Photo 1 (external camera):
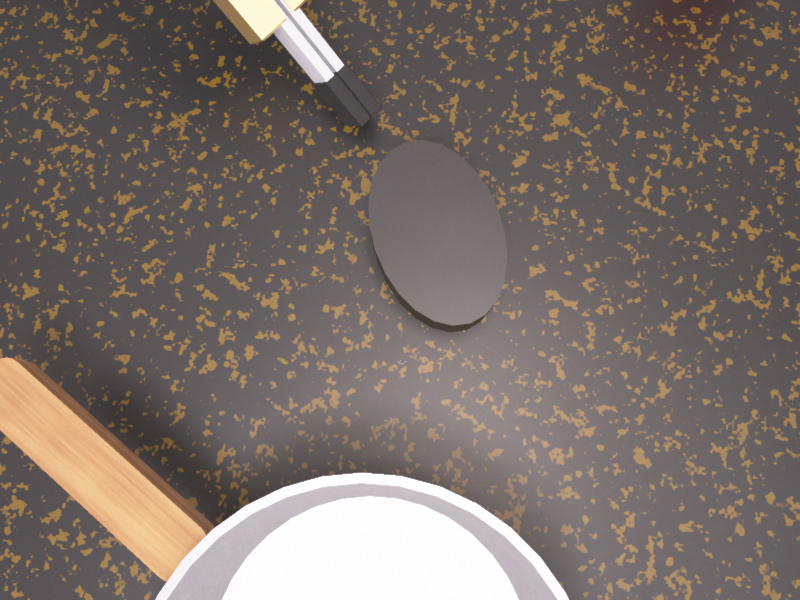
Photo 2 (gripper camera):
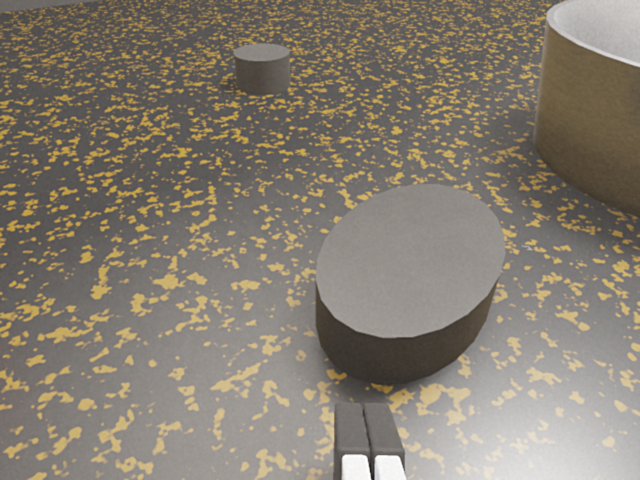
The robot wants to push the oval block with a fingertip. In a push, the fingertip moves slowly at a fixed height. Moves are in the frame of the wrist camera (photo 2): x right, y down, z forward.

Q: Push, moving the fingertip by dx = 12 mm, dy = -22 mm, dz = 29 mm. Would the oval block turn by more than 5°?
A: No

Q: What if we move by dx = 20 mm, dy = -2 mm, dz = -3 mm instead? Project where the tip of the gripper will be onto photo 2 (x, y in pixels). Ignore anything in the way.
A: [443, 440]

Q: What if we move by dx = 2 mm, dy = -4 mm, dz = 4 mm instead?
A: [366, 422]

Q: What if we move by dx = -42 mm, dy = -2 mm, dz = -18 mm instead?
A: [175, 470]
